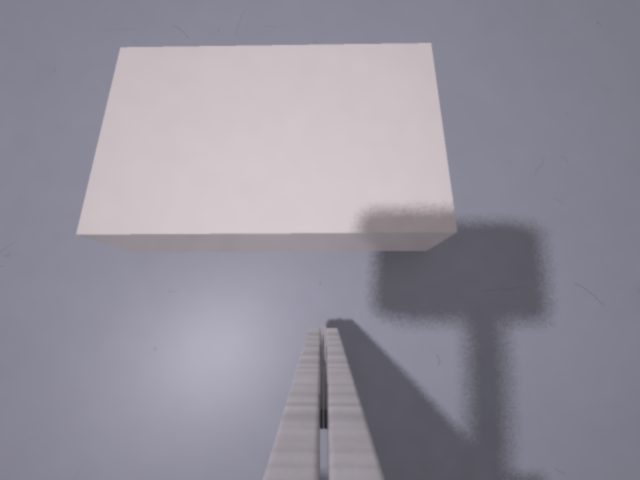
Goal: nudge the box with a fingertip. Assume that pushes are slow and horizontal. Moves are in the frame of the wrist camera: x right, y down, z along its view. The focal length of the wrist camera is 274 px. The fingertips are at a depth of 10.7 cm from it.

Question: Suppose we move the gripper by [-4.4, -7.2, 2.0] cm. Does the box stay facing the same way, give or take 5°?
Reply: No.

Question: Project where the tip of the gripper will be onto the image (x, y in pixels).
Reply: [227, 164]

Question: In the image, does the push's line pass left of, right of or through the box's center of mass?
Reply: Left of it

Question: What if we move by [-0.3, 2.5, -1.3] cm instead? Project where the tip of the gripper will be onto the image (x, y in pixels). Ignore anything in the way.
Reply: [314, 420]

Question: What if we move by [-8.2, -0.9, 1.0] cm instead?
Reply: [132, 306]
